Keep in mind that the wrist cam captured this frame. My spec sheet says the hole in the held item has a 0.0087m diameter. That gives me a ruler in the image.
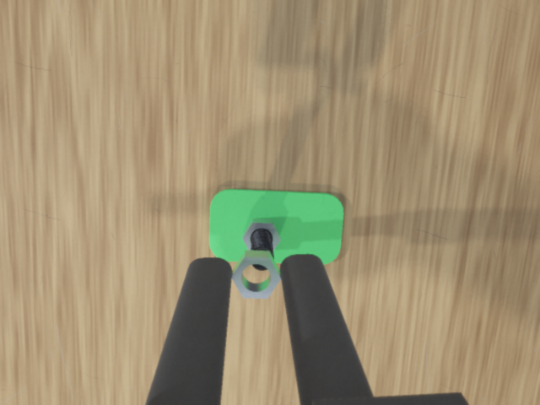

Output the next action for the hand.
Move the held item 0.0019 m right and 0.0021 m to the near side. Then push it straight on.
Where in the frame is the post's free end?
(262, 259)
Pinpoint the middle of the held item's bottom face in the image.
(256, 269)
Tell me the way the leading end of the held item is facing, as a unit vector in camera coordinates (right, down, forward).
[-0.02, -0.18, 0.98]
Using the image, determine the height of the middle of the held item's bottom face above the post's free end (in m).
0.0037
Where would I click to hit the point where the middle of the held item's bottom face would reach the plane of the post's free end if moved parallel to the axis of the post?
(256, 265)
